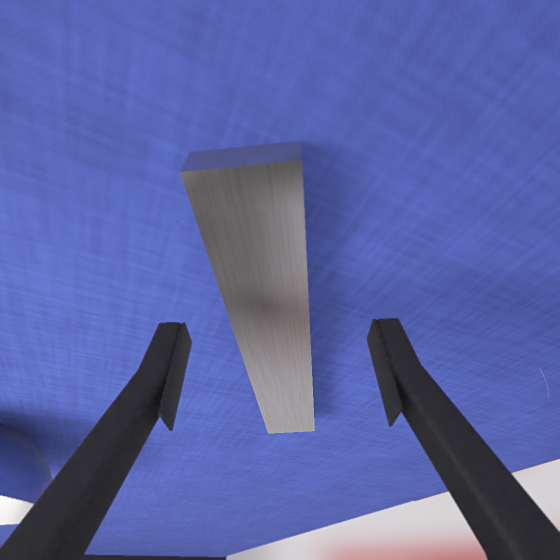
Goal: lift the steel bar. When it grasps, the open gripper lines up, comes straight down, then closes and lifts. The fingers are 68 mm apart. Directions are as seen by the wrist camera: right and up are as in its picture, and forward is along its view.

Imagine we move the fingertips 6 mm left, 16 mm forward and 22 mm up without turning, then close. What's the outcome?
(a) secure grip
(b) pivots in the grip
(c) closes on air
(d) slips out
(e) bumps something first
b

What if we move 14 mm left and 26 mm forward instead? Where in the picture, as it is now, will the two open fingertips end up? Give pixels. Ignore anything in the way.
(175, 322) and (323, 320)

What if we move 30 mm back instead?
(157, 350) and (399, 345)

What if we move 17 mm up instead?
(189, 288) and (369, 284)
